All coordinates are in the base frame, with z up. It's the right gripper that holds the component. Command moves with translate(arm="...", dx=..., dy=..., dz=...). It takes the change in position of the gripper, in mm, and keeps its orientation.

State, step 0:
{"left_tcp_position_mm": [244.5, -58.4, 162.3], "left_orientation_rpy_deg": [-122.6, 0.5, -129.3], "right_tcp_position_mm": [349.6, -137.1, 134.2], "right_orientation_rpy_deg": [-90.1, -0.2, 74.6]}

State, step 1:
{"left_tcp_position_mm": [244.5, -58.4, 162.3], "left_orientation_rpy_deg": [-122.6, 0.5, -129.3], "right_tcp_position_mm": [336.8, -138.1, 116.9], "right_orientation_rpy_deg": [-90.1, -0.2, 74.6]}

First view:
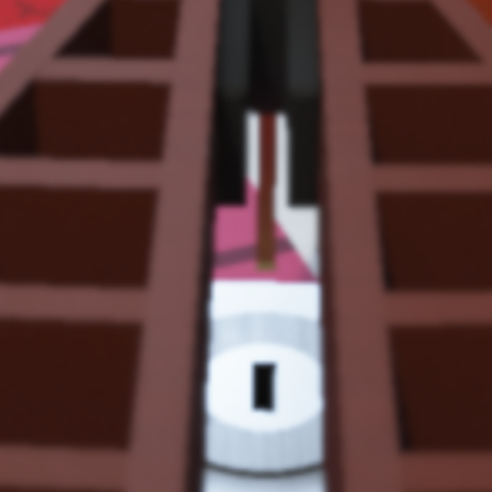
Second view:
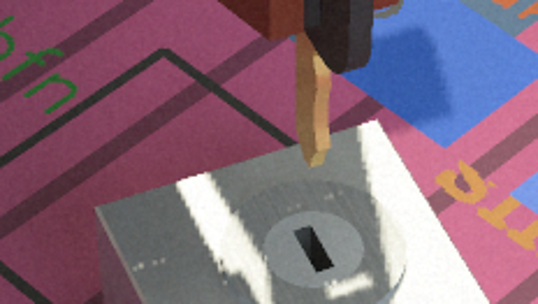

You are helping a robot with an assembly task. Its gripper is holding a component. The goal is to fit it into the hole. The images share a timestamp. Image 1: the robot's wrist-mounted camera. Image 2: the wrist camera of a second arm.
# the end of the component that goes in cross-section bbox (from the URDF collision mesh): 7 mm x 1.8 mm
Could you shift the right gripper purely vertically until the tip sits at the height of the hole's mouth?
translate(arm="right", dx=0.0, dy=0.0, dz=-16.4)
